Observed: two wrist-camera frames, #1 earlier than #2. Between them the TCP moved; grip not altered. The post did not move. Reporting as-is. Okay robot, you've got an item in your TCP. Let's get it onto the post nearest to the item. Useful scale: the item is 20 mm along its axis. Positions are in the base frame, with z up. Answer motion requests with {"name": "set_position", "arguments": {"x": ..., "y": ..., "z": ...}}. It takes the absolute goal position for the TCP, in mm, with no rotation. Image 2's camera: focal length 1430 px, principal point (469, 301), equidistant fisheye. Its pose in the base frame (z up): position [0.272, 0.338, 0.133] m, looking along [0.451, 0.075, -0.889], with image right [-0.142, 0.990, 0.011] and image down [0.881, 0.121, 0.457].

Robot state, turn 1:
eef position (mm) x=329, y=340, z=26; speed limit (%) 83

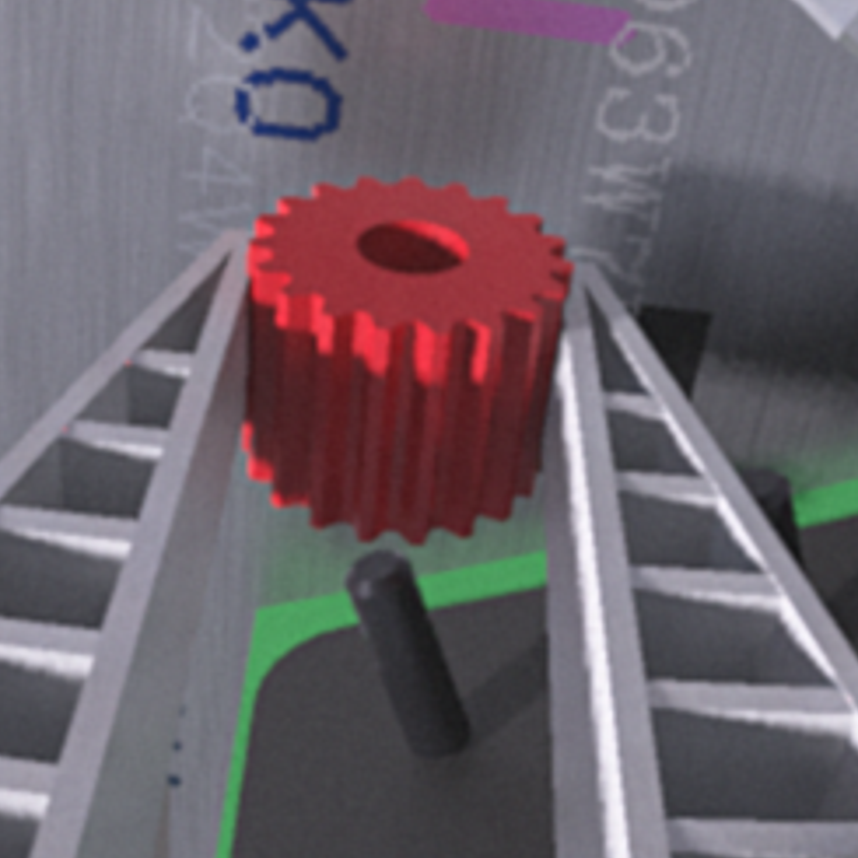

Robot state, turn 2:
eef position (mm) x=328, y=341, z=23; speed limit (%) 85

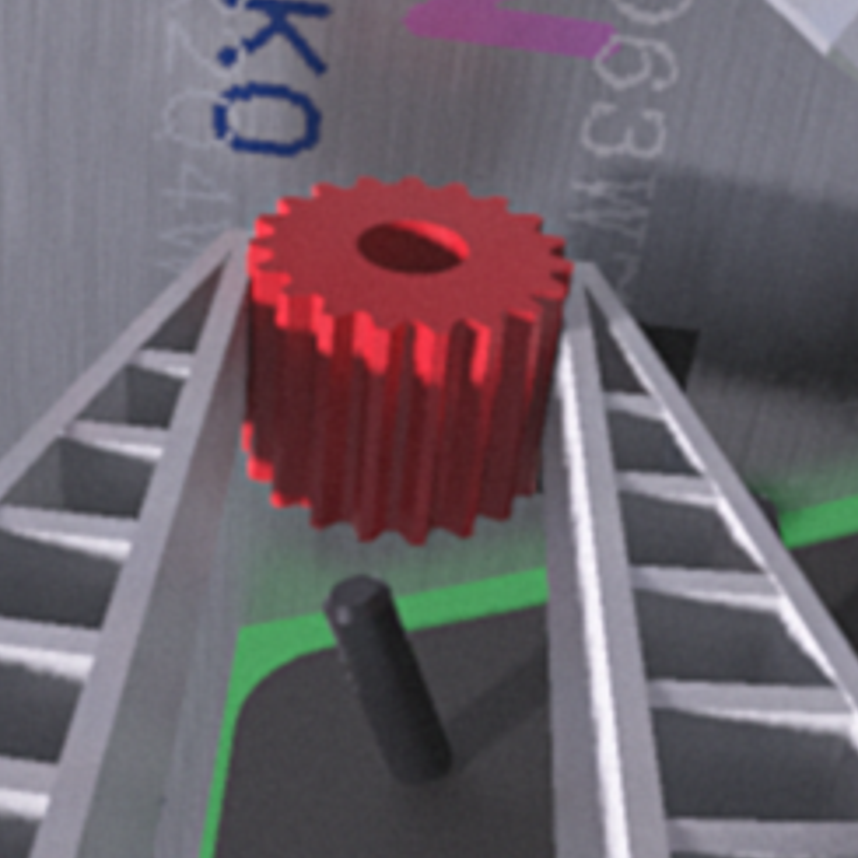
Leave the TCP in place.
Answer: {"name": "set_position", "arguments": {"x": 328, "y": 341, "z": 23}}

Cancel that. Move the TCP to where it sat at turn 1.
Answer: {"name": "set_position", "arguments": {"x": 329, "y": 340, "z": 26}}
